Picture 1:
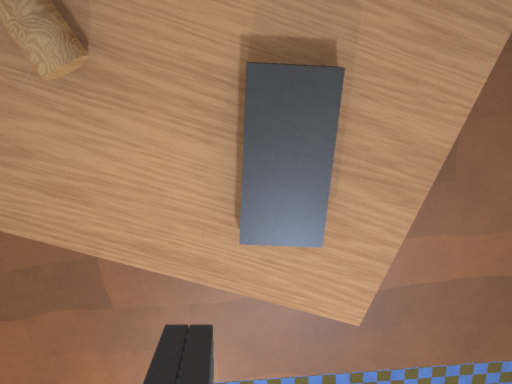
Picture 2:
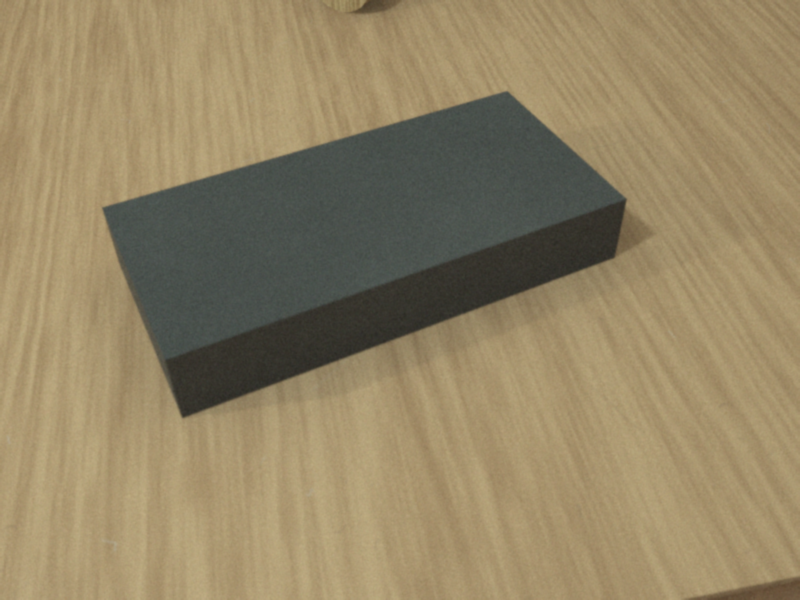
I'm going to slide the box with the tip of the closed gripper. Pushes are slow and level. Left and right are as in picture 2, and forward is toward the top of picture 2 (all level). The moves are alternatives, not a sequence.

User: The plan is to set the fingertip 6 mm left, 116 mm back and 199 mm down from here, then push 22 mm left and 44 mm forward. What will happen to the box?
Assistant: It slides, and turns clockwise by about 15° (seen from above).

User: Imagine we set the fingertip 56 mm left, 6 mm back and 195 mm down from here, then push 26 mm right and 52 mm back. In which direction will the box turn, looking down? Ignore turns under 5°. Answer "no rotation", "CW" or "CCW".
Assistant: CCW

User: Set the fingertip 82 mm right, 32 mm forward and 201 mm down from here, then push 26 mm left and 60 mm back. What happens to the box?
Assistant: It slides, and turns clockwise by about 10° (seen from above).

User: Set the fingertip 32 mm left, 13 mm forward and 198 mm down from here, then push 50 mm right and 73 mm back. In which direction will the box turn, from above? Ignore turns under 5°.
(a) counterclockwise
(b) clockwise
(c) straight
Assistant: a

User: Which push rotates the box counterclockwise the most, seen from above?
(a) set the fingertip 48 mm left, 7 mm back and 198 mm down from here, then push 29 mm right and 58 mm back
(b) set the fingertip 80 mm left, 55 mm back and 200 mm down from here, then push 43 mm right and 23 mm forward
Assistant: (a)

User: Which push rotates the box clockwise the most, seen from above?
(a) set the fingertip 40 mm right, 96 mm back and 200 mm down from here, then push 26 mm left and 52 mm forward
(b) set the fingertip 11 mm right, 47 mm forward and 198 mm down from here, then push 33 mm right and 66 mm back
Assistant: (b)

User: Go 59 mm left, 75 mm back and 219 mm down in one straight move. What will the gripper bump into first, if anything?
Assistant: The box
